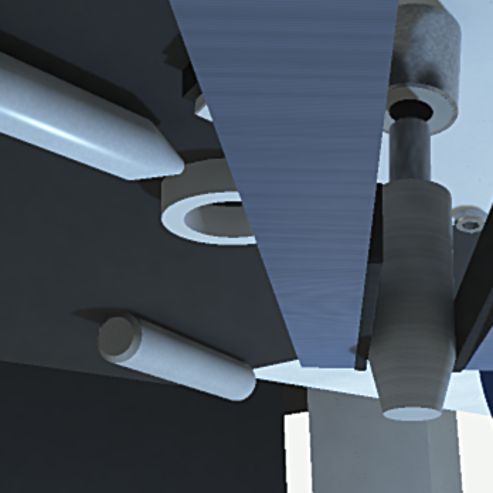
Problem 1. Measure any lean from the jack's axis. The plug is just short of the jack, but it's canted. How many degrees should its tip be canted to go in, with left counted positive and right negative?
-4°
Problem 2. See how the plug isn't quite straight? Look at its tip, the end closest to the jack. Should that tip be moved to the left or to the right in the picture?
Right
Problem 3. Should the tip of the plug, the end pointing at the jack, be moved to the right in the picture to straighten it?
Yes
